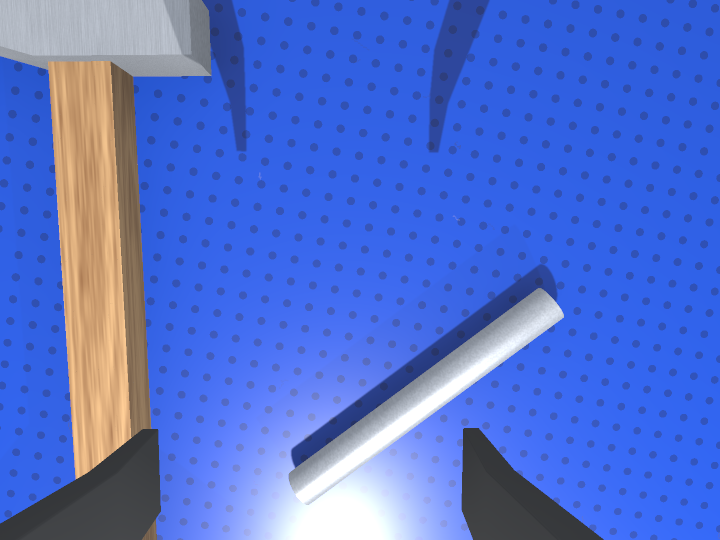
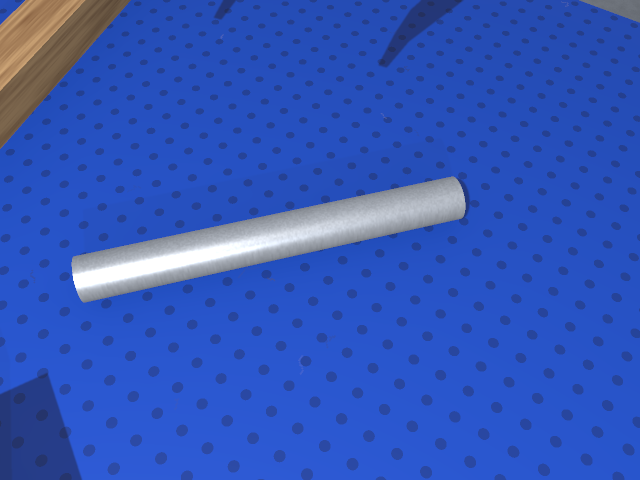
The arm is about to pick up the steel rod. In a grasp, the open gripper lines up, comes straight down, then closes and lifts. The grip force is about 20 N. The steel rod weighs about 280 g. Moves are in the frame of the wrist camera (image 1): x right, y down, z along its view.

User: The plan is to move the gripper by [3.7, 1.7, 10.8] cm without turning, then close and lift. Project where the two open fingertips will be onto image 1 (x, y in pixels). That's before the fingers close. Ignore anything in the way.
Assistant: [332, 412] and [494, 412]

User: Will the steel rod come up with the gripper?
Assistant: No.
